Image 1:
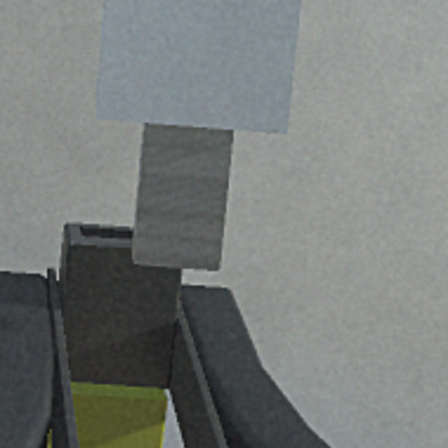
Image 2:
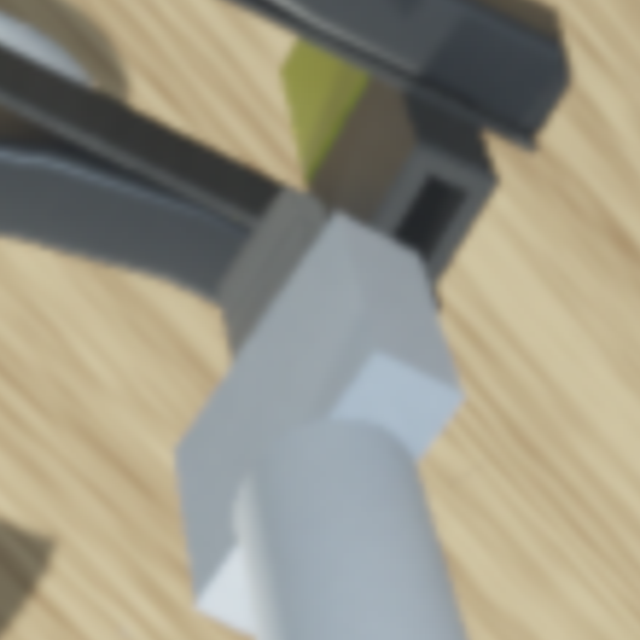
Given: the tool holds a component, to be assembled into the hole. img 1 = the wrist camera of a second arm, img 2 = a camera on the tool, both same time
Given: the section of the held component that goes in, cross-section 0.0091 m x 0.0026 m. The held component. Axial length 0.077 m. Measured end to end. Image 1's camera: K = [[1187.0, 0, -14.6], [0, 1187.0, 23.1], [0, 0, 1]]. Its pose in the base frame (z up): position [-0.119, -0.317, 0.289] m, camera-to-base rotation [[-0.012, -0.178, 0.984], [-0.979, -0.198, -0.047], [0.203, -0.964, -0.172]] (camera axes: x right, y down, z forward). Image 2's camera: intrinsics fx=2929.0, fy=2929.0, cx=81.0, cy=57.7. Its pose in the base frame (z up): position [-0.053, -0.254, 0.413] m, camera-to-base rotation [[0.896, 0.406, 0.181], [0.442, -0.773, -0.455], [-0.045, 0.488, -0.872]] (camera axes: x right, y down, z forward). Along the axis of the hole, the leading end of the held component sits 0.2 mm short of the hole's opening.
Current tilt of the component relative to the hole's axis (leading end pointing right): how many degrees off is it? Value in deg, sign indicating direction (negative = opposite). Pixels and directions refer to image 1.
1.0

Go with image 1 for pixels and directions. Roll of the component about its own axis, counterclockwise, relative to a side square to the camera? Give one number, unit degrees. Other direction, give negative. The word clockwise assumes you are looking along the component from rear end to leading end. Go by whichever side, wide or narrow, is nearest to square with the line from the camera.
7.1

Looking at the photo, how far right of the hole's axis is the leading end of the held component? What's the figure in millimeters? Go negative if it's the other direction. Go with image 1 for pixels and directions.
5.8

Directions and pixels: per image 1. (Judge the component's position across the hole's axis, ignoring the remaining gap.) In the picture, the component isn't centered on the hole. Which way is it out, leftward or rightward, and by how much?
Rightward, 5.8 mm

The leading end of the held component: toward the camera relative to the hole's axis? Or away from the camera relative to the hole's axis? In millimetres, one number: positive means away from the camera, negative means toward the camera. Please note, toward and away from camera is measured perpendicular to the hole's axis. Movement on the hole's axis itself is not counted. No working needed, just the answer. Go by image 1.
-8.0

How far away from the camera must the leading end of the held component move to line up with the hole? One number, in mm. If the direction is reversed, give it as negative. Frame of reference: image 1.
8.0
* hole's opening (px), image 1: [123, 234]
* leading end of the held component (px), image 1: [174, 263]
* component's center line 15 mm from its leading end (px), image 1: [188, 124]
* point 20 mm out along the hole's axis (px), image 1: [141, 60]
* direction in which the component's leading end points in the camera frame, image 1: [-0.07, 0.99, 0.14]
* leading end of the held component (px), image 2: [267, 242]
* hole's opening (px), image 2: [414, 240]
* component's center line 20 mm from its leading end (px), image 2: [302, 390]
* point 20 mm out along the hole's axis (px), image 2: [457, 390]
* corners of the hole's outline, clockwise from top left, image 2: [428, 172], [470, 191], [400, 307], [359, 289]
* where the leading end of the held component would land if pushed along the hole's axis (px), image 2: [267, 240]
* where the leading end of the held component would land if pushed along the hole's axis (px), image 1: [174, 266]
